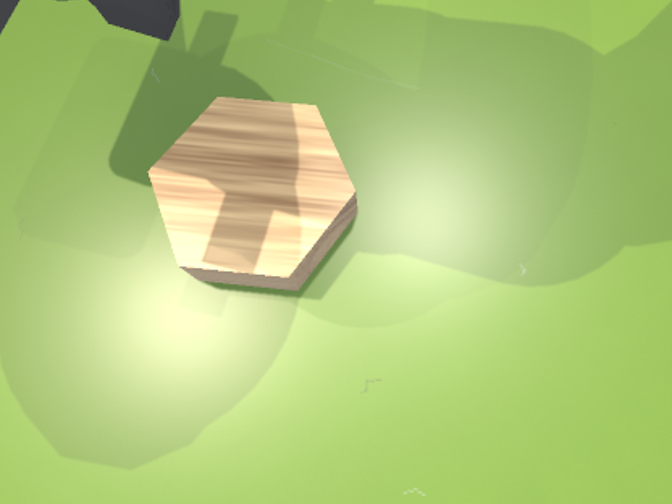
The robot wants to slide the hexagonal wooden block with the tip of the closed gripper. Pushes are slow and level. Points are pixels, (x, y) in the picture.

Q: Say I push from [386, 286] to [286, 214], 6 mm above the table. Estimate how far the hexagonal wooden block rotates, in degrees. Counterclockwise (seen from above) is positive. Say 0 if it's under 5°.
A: 0
